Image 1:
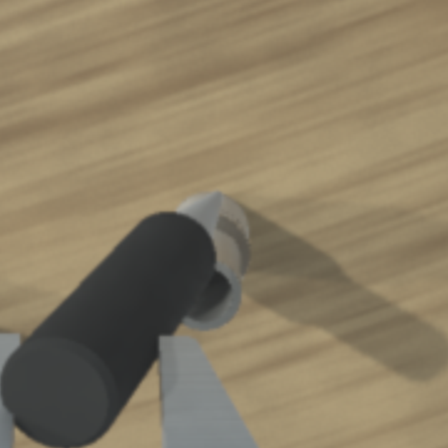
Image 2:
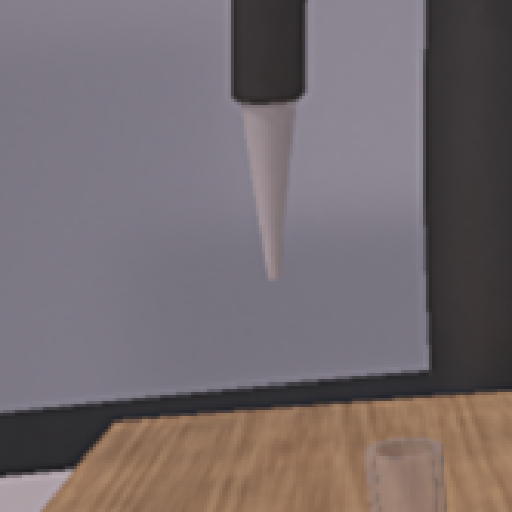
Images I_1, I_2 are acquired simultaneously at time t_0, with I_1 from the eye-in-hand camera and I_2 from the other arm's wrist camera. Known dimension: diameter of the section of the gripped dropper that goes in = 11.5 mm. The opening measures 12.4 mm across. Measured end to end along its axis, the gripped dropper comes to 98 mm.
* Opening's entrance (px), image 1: (204, 294)
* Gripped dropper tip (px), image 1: (217, 196)
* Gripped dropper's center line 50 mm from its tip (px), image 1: (153, 277)
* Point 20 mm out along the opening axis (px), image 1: (202, 316)
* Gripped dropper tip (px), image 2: (274, 277)
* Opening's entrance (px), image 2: (403, 448)
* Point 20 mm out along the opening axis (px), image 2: (397, 353)
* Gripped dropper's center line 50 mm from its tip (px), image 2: (269, 36)
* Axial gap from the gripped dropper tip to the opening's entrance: 36 mm
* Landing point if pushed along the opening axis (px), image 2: (288, 442)
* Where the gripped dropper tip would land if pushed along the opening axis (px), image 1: (218, 171)
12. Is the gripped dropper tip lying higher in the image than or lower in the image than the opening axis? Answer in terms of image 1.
Higher
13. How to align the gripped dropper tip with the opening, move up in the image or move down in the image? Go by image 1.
Down
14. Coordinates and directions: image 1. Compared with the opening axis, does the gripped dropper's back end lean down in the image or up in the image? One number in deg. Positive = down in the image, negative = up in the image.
+6
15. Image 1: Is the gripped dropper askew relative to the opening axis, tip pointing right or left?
Right
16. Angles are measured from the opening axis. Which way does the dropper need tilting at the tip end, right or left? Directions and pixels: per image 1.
Left
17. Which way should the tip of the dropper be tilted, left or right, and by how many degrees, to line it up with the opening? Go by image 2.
Right, 2 degrees
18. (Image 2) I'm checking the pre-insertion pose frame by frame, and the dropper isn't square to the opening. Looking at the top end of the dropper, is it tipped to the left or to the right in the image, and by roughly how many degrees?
To the right, about 2°
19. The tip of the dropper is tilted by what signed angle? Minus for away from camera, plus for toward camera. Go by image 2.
-12°
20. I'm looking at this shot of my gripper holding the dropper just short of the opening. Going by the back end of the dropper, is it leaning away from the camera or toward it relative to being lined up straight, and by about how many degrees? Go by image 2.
Toward the camera, 12°
